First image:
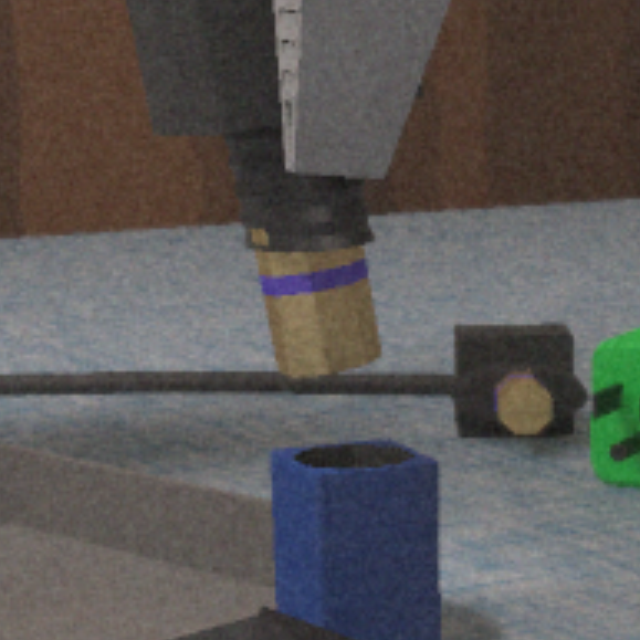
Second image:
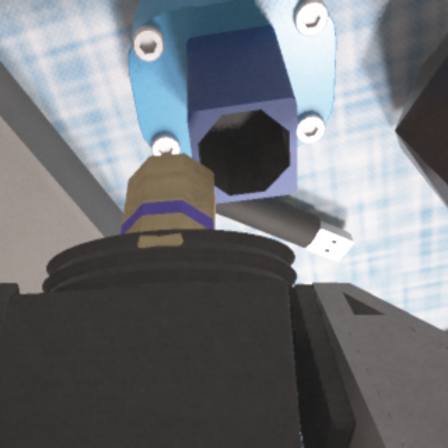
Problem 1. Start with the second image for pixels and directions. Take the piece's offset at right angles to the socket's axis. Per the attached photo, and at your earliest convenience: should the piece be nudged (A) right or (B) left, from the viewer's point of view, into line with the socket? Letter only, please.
A
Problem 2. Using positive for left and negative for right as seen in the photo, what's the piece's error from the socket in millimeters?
+13 mm
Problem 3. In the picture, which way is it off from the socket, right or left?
left
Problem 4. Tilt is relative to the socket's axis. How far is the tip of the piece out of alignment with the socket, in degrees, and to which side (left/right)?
3 degrees, right
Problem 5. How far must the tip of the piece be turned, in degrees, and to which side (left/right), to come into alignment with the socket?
3 degrees, left
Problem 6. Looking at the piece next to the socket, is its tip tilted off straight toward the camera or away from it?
Its tip is tilted off toward the camera.
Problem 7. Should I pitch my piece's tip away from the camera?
Yes.
